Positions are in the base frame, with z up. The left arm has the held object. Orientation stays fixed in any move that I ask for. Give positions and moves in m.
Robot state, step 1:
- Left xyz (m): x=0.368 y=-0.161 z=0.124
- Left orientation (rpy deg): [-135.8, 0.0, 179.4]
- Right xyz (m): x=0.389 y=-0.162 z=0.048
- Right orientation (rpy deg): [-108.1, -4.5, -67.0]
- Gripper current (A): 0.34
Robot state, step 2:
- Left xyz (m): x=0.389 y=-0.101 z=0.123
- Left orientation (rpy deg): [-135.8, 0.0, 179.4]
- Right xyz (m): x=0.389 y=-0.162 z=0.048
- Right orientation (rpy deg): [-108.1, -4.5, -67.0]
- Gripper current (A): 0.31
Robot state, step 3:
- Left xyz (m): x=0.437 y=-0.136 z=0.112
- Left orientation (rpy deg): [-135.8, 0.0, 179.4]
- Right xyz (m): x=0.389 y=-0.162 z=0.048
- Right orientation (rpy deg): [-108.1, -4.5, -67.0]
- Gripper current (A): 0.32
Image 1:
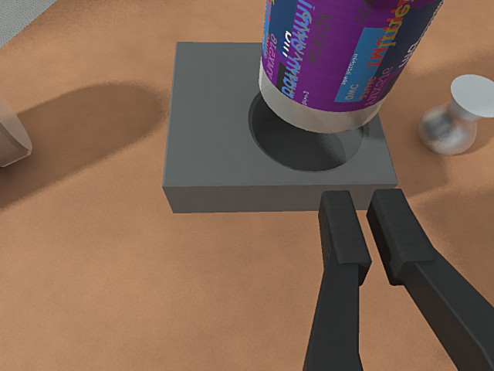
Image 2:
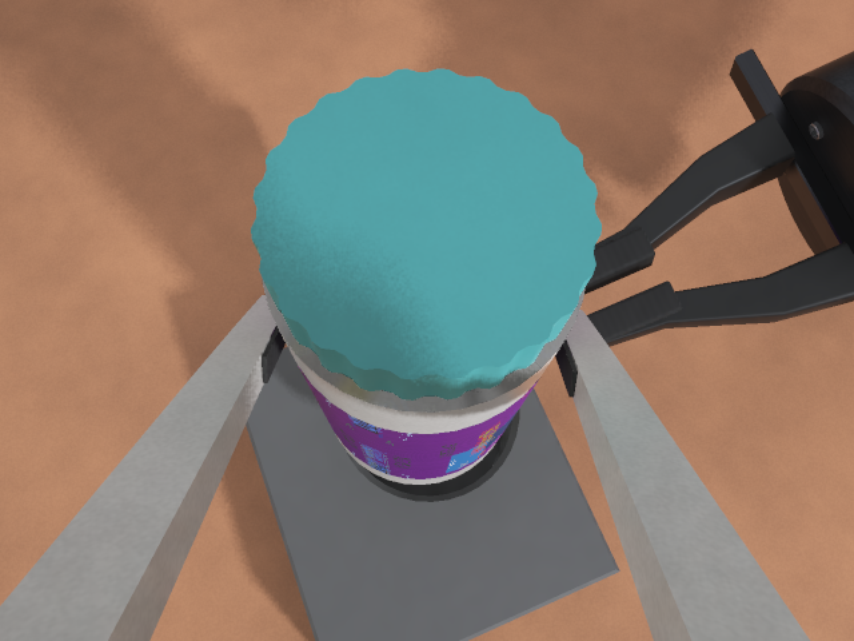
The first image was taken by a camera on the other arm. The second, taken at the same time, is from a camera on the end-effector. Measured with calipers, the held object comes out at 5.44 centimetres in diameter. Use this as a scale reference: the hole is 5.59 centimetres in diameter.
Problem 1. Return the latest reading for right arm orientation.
[-108.1, -4.5, -67.0]
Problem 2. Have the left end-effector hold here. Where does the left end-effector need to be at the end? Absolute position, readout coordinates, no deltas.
x=0.437 y=-0.136 z=0.112
